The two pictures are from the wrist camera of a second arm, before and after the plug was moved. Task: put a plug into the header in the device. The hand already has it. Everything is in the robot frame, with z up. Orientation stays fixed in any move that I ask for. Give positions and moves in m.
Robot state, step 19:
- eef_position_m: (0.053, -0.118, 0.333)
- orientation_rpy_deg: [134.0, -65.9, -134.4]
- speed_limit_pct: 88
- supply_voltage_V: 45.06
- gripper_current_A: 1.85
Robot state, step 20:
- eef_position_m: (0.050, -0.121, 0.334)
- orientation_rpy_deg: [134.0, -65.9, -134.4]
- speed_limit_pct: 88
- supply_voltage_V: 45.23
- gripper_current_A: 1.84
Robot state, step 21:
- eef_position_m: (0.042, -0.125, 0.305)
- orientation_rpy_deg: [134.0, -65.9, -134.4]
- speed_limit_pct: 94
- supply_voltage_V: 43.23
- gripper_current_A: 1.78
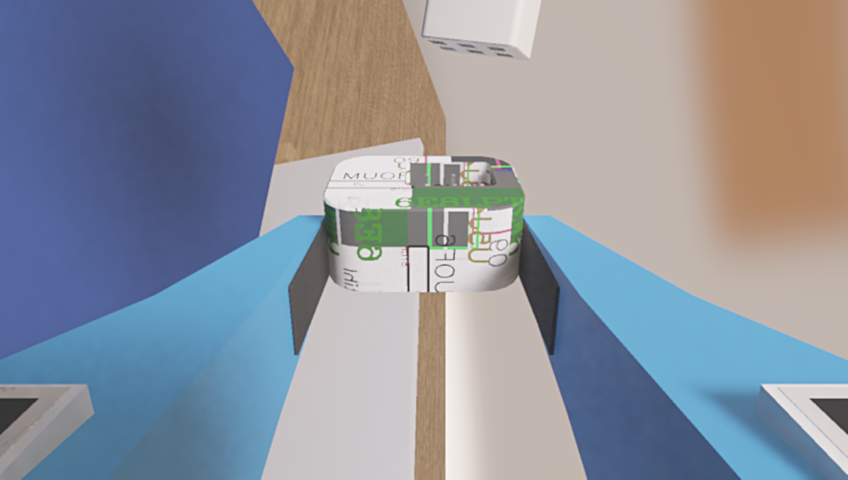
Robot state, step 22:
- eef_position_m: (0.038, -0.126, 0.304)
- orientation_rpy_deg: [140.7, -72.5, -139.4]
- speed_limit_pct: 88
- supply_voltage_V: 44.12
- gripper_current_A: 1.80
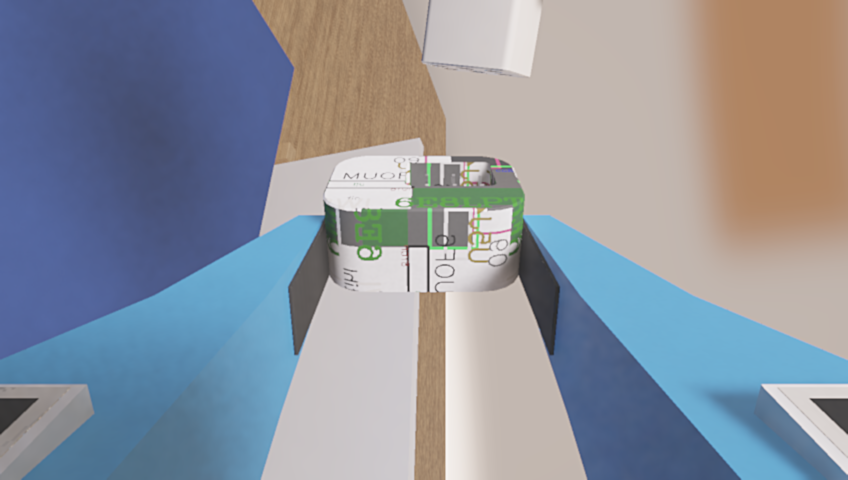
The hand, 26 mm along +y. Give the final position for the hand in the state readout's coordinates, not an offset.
(0.038, -0.100, 0.304)
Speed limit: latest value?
88%
